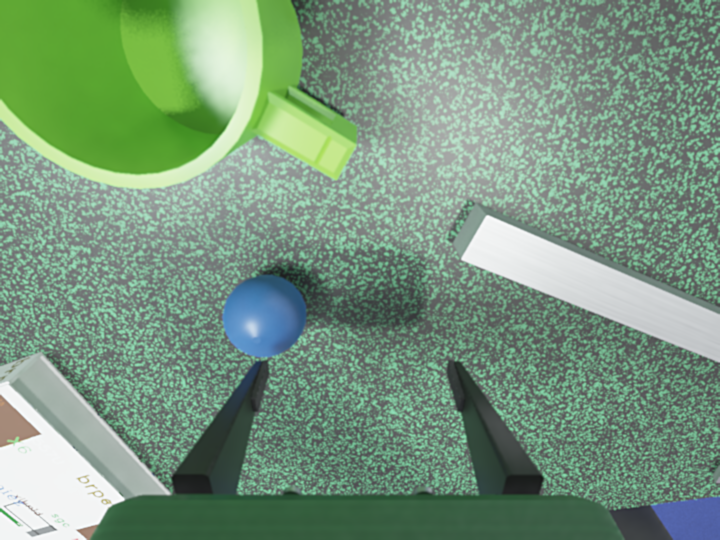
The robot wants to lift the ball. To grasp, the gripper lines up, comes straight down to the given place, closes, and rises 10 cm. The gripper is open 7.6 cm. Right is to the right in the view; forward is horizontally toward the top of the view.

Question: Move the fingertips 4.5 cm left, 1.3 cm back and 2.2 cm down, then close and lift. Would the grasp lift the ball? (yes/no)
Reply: no

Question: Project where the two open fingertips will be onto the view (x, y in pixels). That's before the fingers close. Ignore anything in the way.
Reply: (188, 357) and (344, 357)

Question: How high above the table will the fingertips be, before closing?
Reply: 2.5 cm

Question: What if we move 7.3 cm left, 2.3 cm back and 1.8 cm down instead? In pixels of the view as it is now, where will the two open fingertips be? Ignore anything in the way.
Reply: (132, 378) and (286, 379)

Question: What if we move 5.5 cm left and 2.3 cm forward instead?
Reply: (125, 320) and (314, 320)
